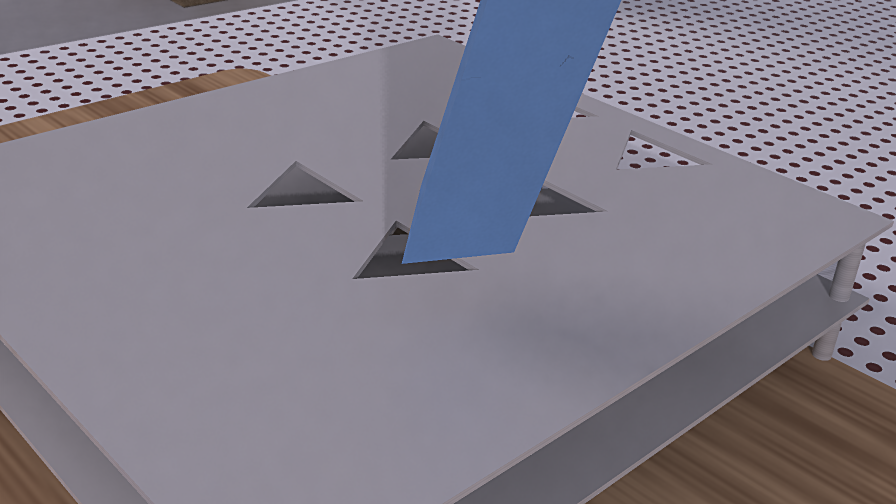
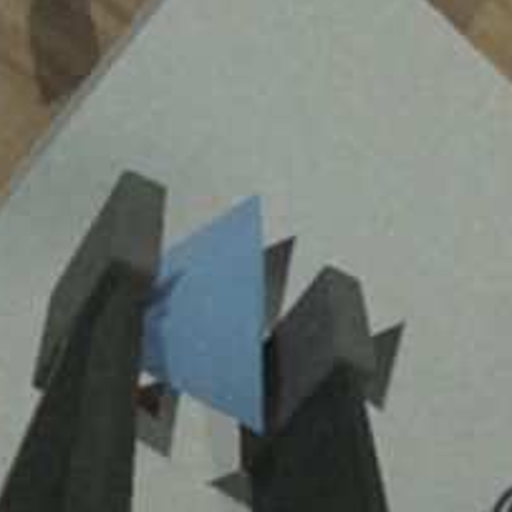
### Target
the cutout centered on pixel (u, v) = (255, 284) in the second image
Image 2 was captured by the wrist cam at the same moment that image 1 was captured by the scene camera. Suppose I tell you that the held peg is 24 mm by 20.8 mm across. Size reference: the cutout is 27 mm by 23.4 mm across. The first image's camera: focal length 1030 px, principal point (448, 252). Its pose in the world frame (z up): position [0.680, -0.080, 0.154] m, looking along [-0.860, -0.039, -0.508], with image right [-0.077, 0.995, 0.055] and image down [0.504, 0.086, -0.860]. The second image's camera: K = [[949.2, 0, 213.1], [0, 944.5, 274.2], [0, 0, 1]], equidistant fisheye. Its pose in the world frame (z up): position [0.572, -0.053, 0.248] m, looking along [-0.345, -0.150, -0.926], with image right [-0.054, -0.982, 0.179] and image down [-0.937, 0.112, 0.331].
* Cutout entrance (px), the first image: (409, 255)
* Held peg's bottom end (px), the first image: (446, 232)
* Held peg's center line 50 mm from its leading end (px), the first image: (524, 11)
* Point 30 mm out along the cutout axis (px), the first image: (414, 126)
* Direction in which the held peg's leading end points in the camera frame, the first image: [-0.26, 0.70, 0.67]
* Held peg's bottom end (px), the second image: (231, 246)
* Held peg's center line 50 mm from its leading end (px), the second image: (219, 283)
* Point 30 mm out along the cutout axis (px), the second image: (287, 332)
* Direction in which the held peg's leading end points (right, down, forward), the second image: [0.06, -0.15, 0.99]
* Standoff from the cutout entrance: 15.0 mm
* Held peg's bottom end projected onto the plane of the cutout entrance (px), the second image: (218, 227)
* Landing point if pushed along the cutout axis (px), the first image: (442, 297)
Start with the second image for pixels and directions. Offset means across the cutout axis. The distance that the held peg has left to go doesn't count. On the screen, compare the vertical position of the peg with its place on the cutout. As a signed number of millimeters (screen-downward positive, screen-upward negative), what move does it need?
+14.8 mm
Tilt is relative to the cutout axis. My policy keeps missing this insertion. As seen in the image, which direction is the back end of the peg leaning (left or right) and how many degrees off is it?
Left, 13 degrees
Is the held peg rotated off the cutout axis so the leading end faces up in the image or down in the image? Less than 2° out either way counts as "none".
Down
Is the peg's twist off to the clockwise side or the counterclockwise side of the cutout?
counterclockwise
